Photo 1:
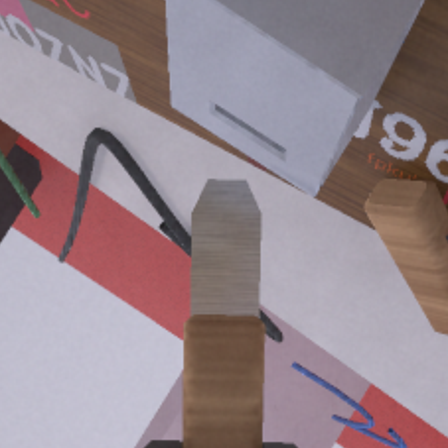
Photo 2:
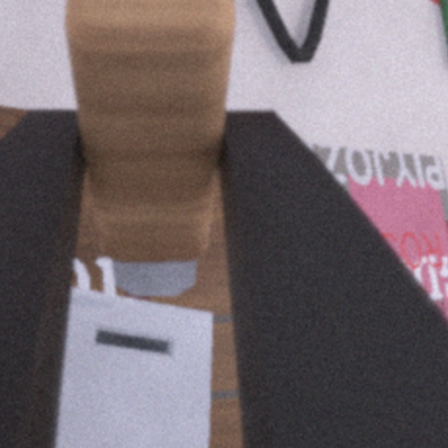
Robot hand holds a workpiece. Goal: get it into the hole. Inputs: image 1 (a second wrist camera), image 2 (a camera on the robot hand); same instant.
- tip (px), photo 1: (227, 180)
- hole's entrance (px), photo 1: (248, 131)
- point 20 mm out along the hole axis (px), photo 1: (202, 205)
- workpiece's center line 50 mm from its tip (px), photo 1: (223, 387)
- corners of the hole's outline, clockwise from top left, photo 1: (213, 104), (284, 150), (282, 157), (212, 113)
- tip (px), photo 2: (155, 294)
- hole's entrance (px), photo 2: (134, 341)
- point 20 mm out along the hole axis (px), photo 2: (181, 329)
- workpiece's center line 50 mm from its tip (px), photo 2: (153, 194)
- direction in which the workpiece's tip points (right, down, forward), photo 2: [-0.02, 0.63, 0.78]
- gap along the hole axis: 8 mm
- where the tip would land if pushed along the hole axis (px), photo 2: (138, 300)
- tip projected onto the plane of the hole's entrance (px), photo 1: (244, 153)
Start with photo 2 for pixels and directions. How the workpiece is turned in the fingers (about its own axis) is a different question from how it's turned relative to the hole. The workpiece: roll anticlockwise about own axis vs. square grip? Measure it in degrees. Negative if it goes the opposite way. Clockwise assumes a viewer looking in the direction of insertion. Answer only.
1
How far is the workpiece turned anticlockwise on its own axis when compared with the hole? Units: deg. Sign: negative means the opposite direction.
2
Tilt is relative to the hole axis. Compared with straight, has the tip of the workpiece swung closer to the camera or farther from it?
farther
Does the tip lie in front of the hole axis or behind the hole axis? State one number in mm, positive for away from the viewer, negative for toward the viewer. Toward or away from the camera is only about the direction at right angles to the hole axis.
4
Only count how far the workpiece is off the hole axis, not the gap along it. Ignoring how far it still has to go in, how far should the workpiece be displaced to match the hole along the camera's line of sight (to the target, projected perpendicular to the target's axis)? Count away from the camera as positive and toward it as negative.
-4 mm
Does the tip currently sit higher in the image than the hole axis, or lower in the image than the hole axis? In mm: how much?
higher, 9 mm
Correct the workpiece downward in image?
Yes
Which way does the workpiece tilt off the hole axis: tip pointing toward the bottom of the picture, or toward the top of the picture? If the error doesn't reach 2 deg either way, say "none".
down
